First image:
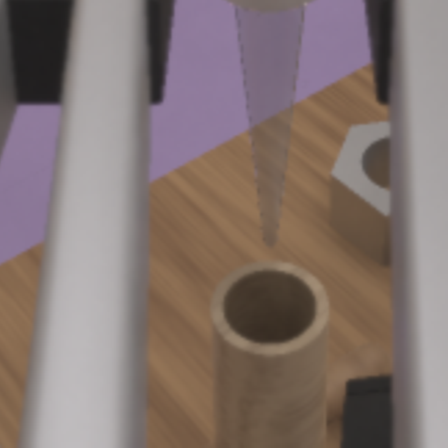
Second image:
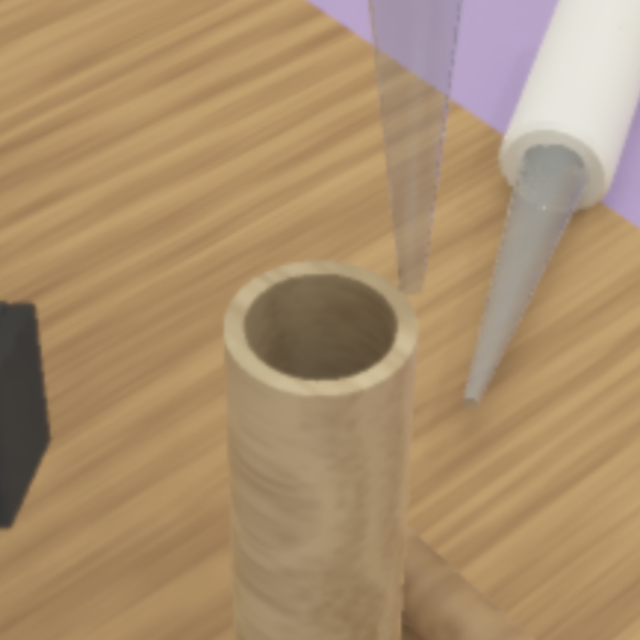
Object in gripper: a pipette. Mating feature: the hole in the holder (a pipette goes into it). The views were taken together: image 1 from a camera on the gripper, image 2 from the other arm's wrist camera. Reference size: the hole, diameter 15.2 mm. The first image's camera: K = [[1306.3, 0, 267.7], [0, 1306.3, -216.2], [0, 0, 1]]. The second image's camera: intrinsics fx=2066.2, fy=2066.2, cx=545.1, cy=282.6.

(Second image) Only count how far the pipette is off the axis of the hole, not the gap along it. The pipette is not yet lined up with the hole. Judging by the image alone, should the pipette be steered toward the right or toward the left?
Toward the left
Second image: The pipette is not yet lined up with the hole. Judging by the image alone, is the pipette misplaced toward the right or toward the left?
Toward the right
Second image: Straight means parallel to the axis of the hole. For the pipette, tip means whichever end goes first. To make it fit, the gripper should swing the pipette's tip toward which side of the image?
Left
